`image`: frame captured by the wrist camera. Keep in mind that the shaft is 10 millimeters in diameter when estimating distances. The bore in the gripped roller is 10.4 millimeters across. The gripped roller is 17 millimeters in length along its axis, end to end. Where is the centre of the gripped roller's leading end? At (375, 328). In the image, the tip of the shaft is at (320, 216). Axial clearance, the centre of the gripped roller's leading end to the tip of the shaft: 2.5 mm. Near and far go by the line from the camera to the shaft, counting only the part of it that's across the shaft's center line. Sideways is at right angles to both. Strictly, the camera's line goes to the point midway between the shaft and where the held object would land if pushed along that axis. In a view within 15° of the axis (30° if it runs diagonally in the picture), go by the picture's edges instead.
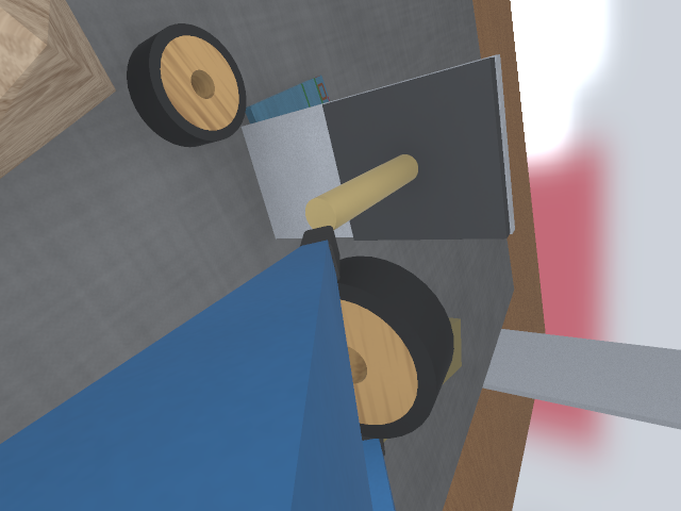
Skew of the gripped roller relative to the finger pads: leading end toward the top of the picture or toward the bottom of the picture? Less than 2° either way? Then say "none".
Down

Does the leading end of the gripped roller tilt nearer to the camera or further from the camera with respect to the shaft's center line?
Further

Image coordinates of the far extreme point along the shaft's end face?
(310, 226)

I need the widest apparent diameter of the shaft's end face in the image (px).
38 px

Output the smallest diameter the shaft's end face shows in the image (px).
28 px

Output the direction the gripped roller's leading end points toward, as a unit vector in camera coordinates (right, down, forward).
[0.47, -0.36, 0.81]

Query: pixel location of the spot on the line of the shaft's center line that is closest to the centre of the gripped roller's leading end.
(314, 219)

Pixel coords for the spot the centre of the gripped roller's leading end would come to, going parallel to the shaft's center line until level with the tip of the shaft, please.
(379, 323)

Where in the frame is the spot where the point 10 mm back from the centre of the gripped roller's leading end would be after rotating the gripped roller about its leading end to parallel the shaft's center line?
(355, 350)
